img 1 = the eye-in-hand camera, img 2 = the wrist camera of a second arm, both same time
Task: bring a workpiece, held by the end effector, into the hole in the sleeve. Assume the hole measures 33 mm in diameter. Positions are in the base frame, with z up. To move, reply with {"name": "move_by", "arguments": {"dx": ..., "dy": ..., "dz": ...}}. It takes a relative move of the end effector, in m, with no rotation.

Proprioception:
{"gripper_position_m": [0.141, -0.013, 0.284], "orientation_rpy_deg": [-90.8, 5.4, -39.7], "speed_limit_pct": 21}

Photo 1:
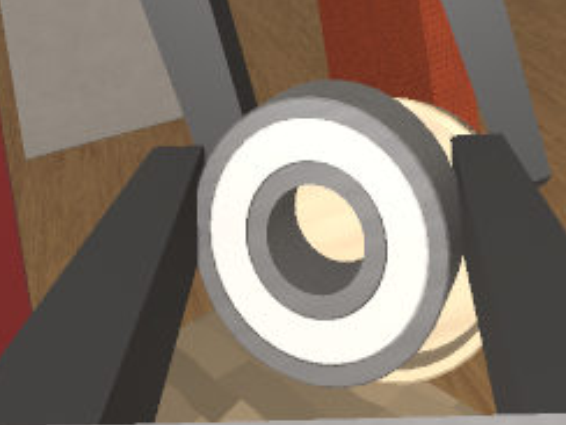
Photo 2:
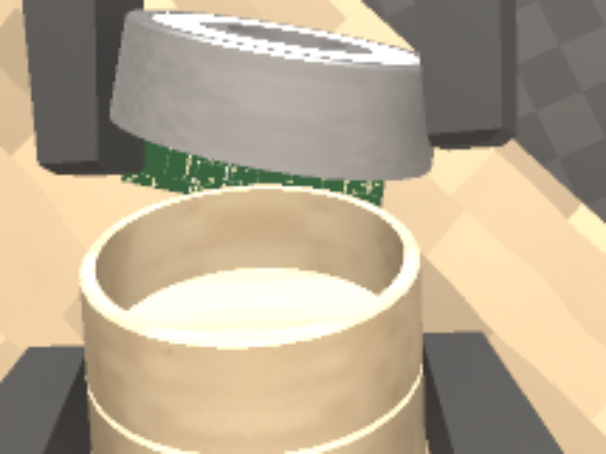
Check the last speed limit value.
21%
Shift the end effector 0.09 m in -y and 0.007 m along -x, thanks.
{"name": "move_by", "arguments": {"dx": -0.007, "dy": -0.090, "dz": 0.000}}
